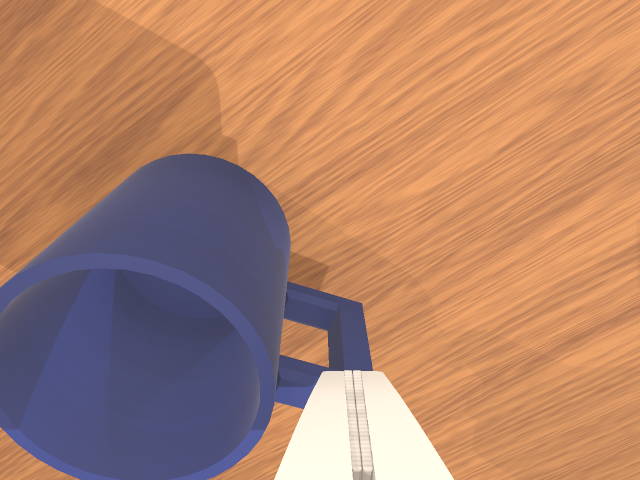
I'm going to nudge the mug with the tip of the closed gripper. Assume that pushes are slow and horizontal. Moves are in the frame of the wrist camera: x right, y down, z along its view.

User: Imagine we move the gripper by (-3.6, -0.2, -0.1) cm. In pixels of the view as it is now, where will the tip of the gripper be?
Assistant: (211, 370)

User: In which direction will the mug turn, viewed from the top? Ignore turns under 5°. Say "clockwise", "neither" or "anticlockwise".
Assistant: neither
